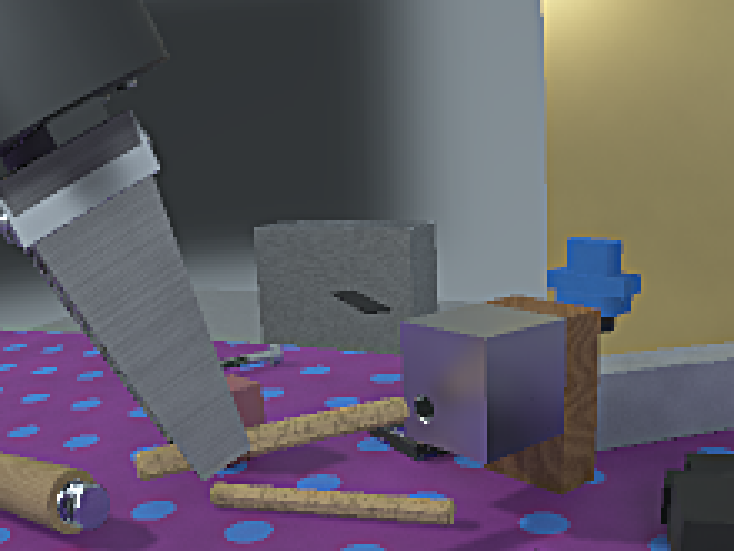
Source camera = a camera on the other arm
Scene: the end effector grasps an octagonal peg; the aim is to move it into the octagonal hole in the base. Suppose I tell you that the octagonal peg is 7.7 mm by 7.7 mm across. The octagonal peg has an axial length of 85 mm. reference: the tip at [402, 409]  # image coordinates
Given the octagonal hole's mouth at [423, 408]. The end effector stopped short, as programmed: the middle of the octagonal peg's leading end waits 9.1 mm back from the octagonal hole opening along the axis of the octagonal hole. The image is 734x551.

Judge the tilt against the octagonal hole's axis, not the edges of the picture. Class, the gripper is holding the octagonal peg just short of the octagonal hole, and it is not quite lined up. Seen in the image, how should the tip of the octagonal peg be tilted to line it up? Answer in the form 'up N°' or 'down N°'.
up 5°

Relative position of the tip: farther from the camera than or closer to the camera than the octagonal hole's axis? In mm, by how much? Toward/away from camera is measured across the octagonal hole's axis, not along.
Closer, 1 mm

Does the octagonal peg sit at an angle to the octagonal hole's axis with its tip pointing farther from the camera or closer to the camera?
Closer

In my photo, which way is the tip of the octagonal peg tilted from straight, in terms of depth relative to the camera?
Toward the camera
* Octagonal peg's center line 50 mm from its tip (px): [254, 440]
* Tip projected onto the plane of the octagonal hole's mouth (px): [423, 402]
